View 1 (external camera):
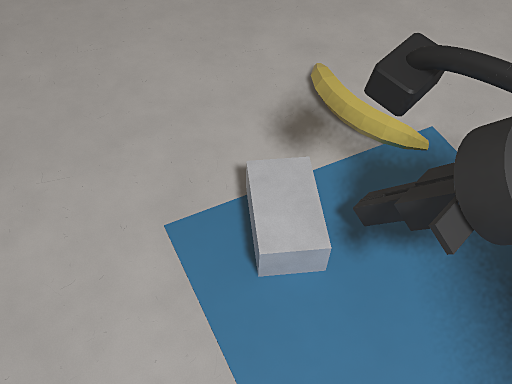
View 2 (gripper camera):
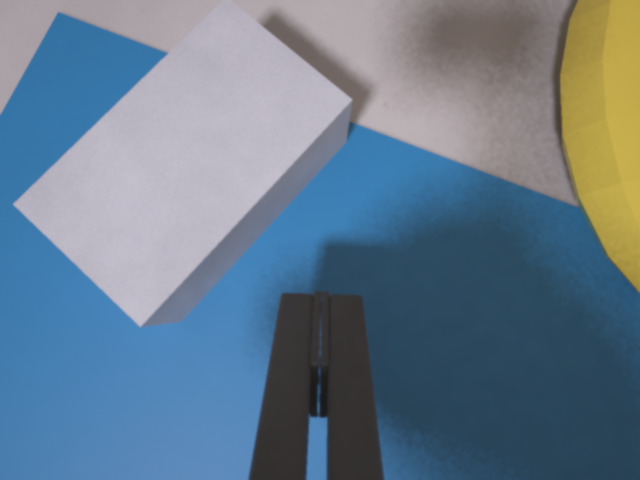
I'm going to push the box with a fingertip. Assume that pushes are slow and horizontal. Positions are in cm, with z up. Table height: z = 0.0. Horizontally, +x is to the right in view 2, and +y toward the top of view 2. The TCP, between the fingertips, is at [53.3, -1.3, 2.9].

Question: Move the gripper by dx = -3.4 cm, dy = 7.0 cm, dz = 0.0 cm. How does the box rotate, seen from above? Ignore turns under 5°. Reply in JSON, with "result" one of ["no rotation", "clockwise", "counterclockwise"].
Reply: {"result": "counterclockwise"}

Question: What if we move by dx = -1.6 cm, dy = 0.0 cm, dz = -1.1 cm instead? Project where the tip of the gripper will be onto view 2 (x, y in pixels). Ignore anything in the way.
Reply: [271, 315]
